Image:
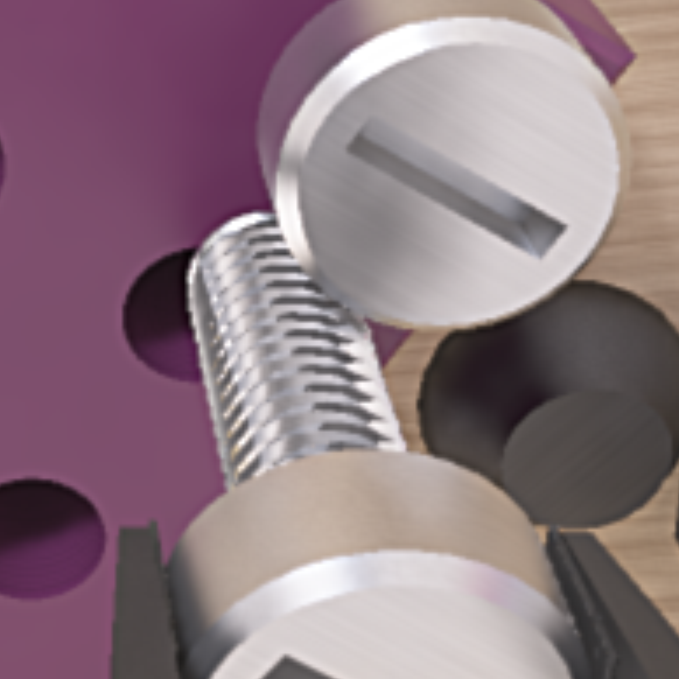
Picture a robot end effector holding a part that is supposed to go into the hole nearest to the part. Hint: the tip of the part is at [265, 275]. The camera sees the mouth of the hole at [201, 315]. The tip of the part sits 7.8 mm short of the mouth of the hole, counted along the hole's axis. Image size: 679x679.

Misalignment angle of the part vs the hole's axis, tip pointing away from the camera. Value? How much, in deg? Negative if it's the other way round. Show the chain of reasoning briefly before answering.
If it were straight, the part would be seen about 32° from end-on
It's seen about 35° from end-on
Its tail end leans 35 - 32 = 3° away from the camera, so its tip points towards the camera
So: -3
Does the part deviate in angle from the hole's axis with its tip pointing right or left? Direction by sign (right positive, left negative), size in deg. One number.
1
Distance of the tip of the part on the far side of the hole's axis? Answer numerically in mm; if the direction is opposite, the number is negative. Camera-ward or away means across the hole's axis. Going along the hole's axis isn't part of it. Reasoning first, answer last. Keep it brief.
Tip at [265, 275], hole at [201, 315]
Gap along the axis ≈ 7.8 mm
Pushed straight in, it lands at [256, 243]
Its miss has a component of 57.3 px towards the camera
Scale that way ≈ 6.68 px/mm
Offset = 57.3 / 6.68 = 8.6 mm
So: -8.6
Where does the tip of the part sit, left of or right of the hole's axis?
Right
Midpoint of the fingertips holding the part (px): [346, 570]
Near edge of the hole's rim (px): [183, 248]
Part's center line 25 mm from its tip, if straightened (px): [299, 390]
